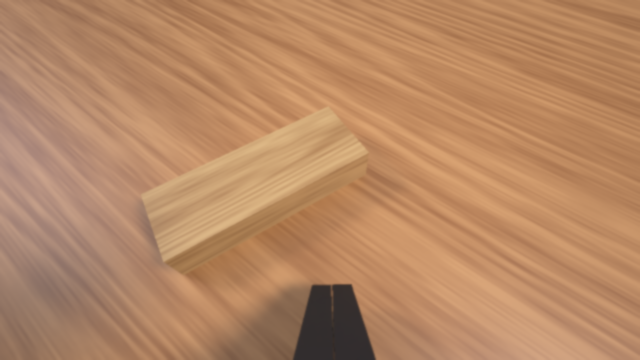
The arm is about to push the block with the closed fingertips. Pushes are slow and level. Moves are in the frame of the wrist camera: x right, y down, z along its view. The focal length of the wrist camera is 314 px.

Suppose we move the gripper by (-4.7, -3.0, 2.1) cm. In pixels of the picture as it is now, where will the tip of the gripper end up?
(199, 195)

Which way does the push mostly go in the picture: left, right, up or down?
left

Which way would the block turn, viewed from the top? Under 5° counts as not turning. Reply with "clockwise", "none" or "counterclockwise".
clockwise

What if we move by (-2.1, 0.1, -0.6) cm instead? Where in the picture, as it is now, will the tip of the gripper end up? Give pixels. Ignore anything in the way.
(258, 312)

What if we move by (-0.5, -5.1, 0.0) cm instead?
(313, 129)
